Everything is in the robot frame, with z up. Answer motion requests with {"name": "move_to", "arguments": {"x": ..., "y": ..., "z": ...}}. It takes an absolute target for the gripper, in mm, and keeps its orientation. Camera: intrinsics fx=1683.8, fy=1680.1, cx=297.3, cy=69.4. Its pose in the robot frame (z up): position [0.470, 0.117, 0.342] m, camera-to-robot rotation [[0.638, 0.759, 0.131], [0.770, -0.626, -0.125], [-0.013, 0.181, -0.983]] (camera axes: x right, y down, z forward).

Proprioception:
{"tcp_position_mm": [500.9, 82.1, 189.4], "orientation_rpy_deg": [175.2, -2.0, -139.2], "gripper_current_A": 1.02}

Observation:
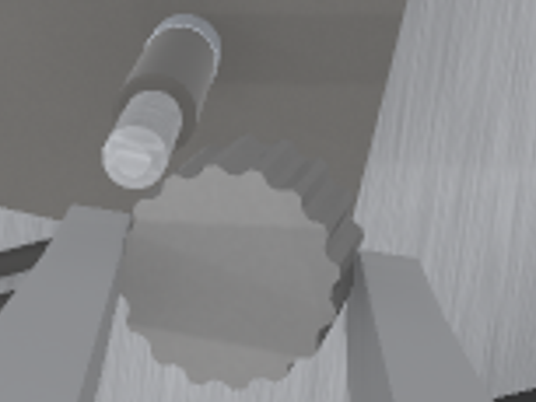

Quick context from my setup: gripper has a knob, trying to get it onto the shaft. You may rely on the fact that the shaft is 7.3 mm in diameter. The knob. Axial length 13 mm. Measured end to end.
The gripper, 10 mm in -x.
{"name": "move_to", "arguments": {"x": 490.9, "y": 82.1, "z": 189.4}}
